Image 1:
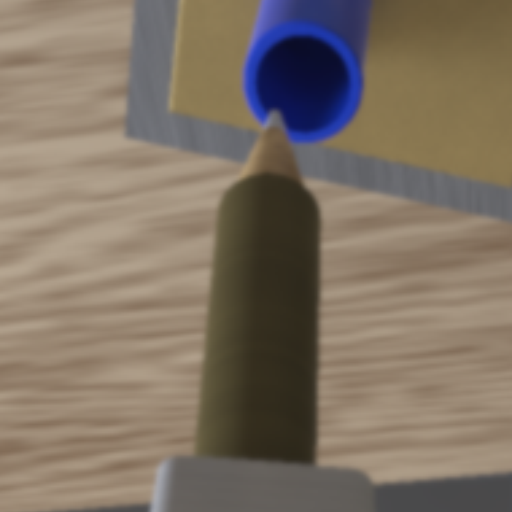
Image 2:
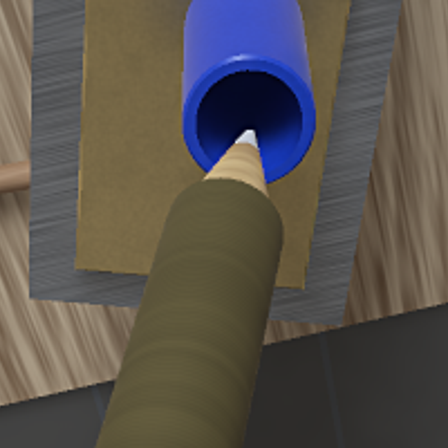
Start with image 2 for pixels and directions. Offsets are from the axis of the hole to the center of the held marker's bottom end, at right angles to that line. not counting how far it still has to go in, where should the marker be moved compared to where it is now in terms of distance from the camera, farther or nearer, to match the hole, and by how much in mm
farther, 2.9 mm

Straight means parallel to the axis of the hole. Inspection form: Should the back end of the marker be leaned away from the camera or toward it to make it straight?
The back end should be leaned 3° toward the camera.

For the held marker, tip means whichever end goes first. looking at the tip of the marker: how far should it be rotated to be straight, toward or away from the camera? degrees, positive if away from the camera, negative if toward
+3°

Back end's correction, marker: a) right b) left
a

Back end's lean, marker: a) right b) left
b

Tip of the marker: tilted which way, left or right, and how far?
9° to the right
